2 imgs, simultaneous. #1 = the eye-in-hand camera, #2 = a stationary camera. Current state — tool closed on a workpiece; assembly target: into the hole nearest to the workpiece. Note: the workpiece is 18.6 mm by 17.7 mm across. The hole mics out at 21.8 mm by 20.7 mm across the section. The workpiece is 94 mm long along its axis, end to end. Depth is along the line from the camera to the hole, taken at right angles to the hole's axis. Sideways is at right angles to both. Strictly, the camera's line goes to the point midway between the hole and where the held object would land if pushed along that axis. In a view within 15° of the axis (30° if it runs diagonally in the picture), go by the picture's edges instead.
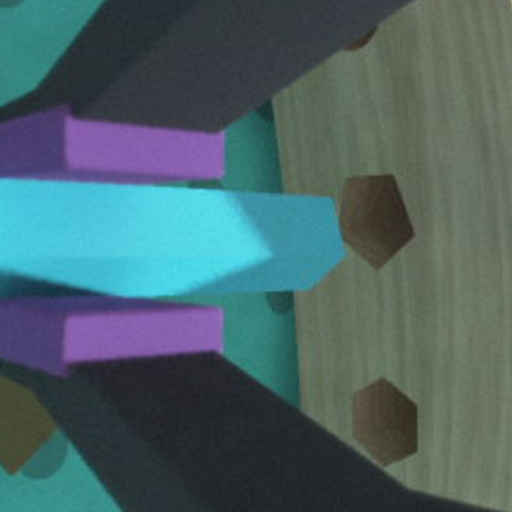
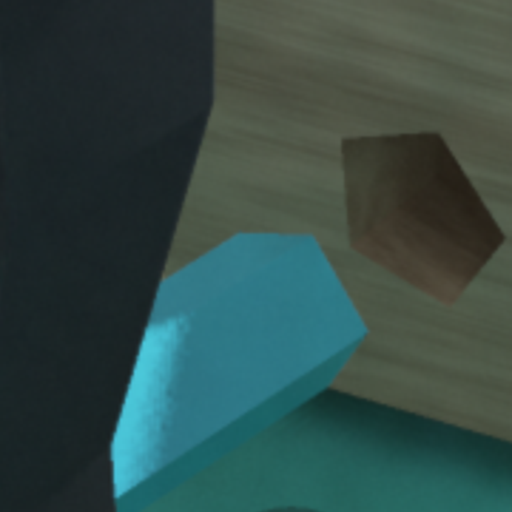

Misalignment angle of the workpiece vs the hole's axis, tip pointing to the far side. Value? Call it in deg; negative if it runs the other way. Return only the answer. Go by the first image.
0

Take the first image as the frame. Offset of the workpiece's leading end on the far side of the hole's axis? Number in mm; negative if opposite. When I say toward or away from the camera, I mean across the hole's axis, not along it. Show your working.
The first image: tip at (309, 239), hole at (372, 218)
The second image: tip at (299, 302), hole at (416, 213)
Let g be the gap along the axis, d the offset away from the first image's camera, and s the offset downward in the first image
s ≈ 1.2 mm
In the first image it looks 13.1 mm out along the axis: 0.6 g + 0.8 d = 13.1
In the second image it looks -0.6 mm across the axis (down is positive): 0.81 d + 0.58 s = -0.6
Solving: g = 24.0 mm, d = -1.6 mm
Answer: -1.6

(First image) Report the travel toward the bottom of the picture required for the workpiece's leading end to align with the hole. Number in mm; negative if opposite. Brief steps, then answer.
Tip at (309, 239), hole at (372, 218)
Gap along the axis ≈ 23.9 mm
Pushed straight in, it lands at (379, 222)
Its miss has a component of 5.4 px toward the bottom of the picture
Scale that way ≈ 4.68 px/mm
Offset = 5.4 / 4.68 = 1.2 mm
Answer: -1.2
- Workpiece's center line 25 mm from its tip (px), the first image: (214, 237)
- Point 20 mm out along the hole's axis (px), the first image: (315, 232)
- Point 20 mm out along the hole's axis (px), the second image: (314, 297)
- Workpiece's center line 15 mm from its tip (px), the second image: (201, 366)
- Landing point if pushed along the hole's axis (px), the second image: (422, 201)

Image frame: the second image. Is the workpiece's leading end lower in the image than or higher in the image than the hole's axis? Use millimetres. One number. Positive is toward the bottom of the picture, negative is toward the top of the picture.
-0.6
